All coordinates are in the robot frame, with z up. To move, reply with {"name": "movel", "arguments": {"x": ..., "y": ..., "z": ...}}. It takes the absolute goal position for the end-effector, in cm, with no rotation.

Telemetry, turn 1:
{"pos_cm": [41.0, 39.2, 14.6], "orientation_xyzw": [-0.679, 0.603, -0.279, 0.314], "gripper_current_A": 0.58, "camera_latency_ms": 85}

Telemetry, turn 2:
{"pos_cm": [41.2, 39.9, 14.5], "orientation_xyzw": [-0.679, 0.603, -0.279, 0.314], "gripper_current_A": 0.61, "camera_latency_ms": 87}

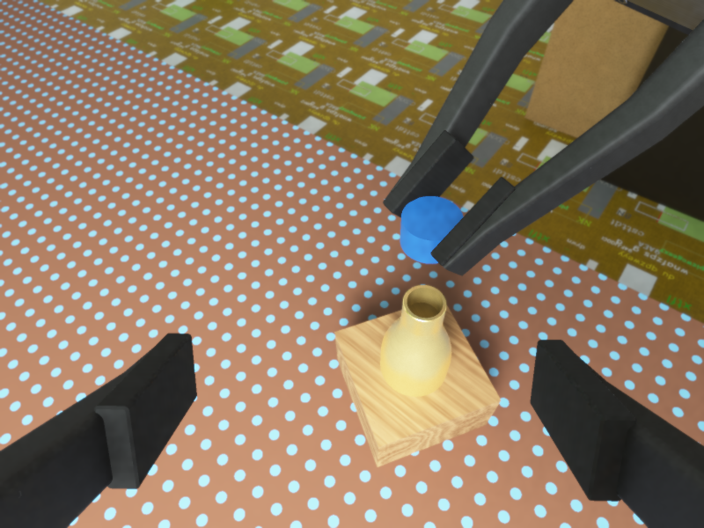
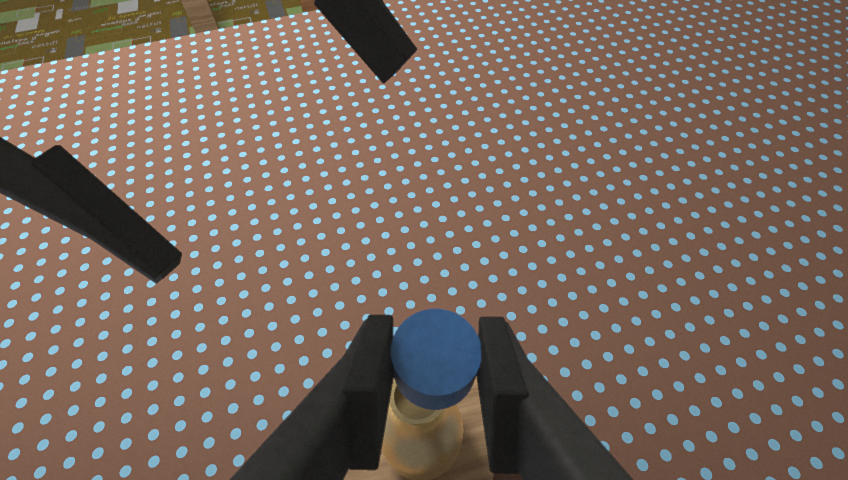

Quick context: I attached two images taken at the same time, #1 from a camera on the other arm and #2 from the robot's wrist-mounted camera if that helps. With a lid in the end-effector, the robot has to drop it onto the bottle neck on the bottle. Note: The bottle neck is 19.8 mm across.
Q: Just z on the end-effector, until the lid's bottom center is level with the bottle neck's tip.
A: {"name": "movel", "arguments": {"x": 41.2, "y": 39.9, "z": 10.9}}
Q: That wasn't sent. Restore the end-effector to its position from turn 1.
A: {"name": "movel", "arguments": {"x": 41.0, "y": 39.2, "z": 14.6}}
